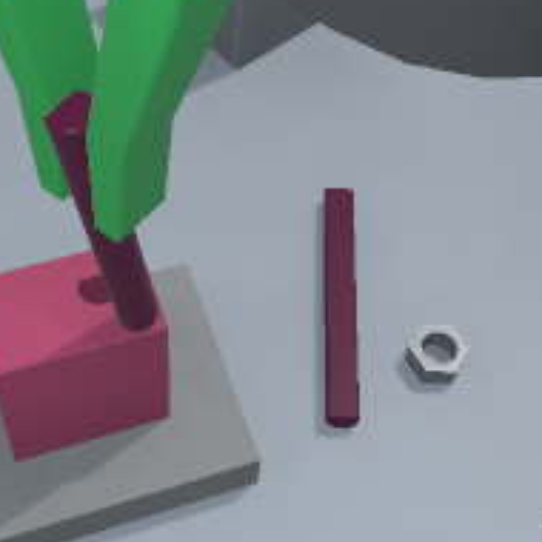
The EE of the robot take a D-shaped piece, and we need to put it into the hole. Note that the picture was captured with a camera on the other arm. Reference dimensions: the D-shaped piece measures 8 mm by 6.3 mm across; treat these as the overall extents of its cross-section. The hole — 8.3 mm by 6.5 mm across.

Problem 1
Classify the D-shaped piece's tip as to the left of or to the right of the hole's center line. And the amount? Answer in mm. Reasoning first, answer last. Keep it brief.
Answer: Lower end at x=138, y=314, hole at x=98, y=285
Gap along the axis ≈ 0.6 mm
Pushed straight in, it lands at x=138, y=315
Its miss has a component of 37.0 px to the right
Scale that way ≈ 5.12 px/mm
Offset = 37.0 / 5.12 = 7.2 mm
Final answer: 7.2 mm right

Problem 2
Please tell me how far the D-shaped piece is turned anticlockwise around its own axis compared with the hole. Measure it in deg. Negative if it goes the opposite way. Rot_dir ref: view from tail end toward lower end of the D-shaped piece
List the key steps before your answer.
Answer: Across its lower end, its midline runs from x=126, y=327 to x=150, y=301
Matched to the hole, that would run from x=121, y=320 to x=155, y=308
So it's rolled about 31° anticlockwise
Final answer: +31

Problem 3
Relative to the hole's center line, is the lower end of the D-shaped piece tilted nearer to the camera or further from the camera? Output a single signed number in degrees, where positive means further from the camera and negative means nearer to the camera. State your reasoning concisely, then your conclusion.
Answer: Lower end at x=138, y=314
50 mm back along its center line: x=91, y=173
If it were straight, that would be at x=128, y=154
The difference has a component of 14.7 px nearer to the camera
At about 5.04 px/mm, that's 14.7 / 5.04 = 2.9 mm
Its tail end leans asin(2.9 / 50) = 3° that way, so its lower end points further from the camera
Final answer: +3

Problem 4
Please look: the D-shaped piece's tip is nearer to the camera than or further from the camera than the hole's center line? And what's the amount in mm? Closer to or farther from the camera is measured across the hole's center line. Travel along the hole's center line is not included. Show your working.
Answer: Lower end at x=138, y=314, hole at x=98, y=285
Gap along the axis ≈ 0.6 mm
Pushed straight in, it lands at x=138, y=315
Its miss has a component of 33.9 px nearer to the camera
Scale that way ≈ 4.36 px/mm
Offset = 33.9 / 4.36 = 7.8 mm
Final answer: 7.8 mm nearer
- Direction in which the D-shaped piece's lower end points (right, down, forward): [0.07, 0.48, 0.87]
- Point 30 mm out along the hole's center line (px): x=88, y=195
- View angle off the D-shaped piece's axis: 28°
